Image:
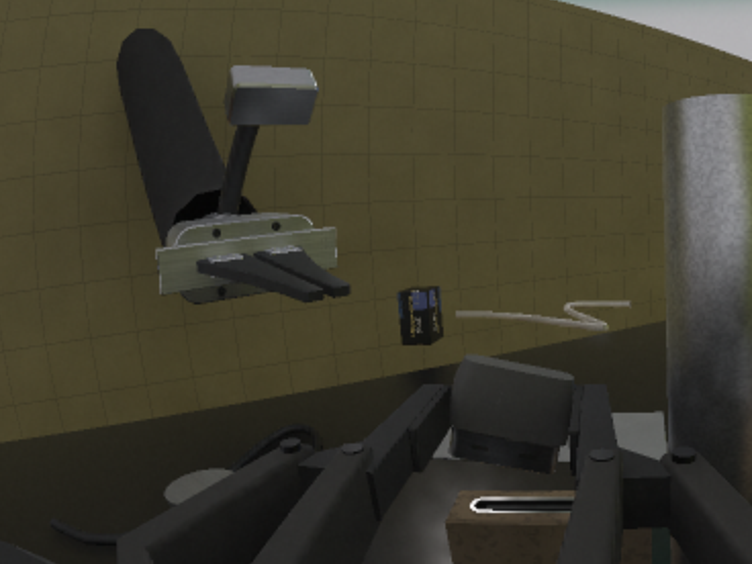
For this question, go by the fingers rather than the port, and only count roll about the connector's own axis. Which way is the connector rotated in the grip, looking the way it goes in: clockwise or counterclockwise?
counterclockwise

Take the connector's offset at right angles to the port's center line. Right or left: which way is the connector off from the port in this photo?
It's off to the left.

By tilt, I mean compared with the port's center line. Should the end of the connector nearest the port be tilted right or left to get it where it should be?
right

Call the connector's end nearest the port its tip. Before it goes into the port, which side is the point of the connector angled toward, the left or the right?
It's angled toward the left.

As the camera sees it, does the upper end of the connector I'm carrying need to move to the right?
No

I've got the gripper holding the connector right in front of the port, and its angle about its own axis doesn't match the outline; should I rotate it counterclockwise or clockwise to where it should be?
Rotate it 7° clockwise.

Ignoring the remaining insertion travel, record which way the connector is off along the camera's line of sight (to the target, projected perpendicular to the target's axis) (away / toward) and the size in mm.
Away, 5 mm

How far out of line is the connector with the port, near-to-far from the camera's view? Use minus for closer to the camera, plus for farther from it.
+5 mm

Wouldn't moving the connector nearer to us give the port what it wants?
Yes

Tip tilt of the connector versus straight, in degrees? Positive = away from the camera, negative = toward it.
-2°
